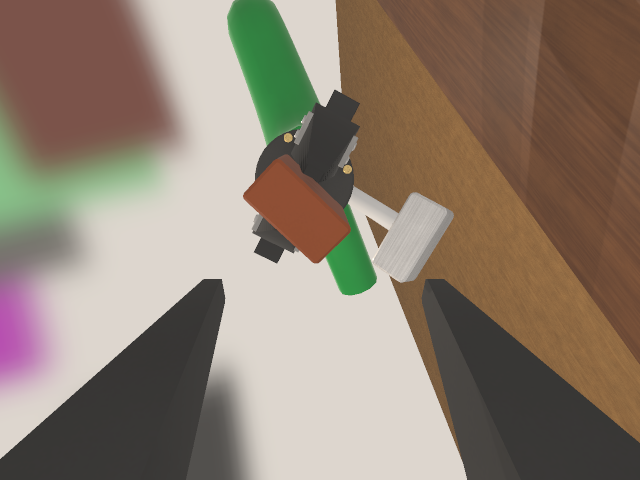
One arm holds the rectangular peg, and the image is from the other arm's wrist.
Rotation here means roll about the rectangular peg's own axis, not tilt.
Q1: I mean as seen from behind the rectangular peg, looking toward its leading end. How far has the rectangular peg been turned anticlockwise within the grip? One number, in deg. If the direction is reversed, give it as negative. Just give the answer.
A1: 16.7
